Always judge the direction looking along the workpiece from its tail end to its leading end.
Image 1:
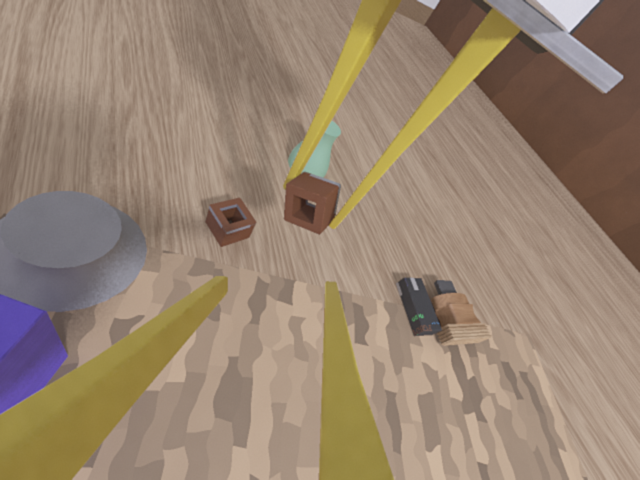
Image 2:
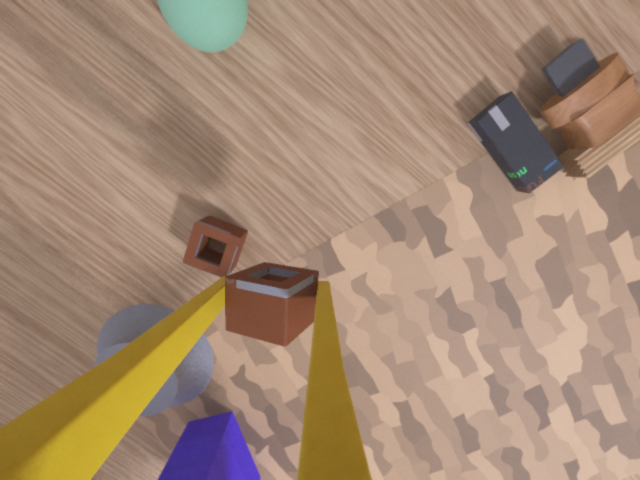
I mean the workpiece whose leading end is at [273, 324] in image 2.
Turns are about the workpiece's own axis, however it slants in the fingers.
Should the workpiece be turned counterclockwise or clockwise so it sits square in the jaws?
Counterclockwise
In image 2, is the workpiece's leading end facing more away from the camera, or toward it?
Away
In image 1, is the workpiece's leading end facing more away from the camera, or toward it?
Toward
